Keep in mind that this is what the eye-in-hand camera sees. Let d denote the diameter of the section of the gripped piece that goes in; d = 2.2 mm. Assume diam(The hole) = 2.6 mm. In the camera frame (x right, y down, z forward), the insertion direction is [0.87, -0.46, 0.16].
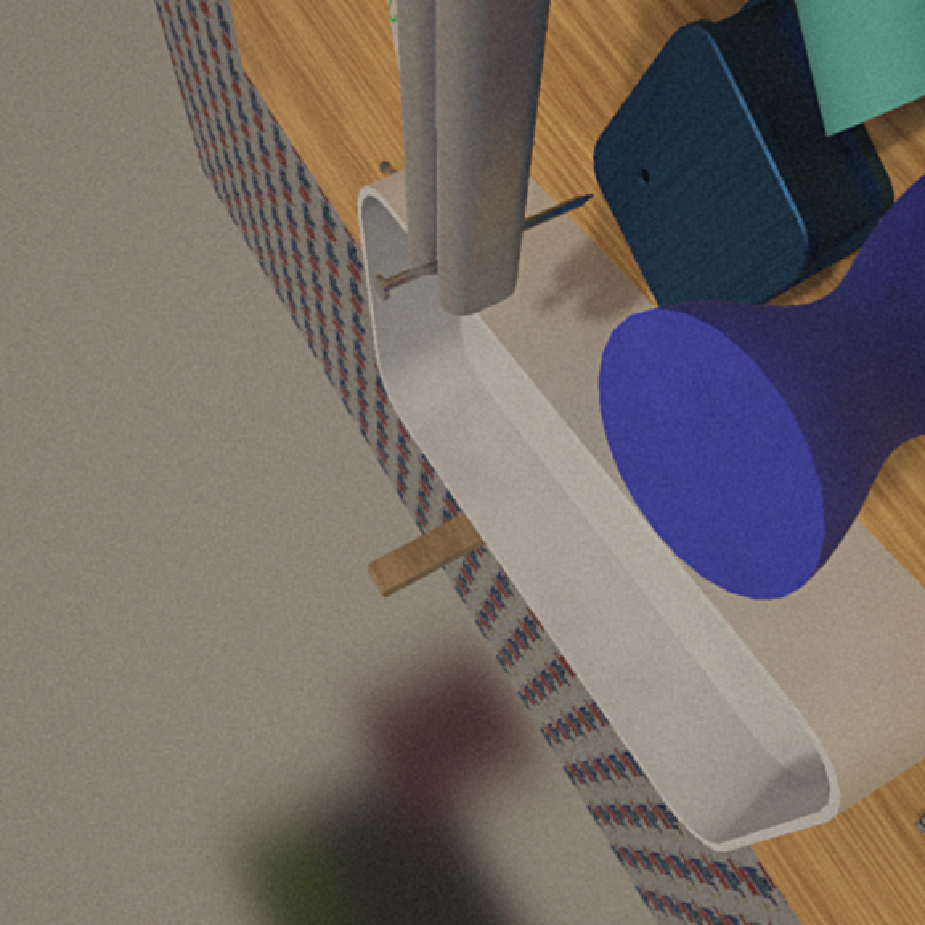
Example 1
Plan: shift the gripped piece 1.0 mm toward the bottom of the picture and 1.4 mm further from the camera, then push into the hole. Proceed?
Yes. It's already straight, so go ahead.
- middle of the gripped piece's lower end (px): [593, 194]
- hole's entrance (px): [643, 177]
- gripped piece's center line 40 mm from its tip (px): [415, 272]
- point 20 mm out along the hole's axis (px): [561, 215]
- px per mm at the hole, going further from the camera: 3.1
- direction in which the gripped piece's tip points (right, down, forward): [0.89, -0.44, 0.15]
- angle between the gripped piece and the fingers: 90.0°
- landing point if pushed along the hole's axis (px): [646, 170]
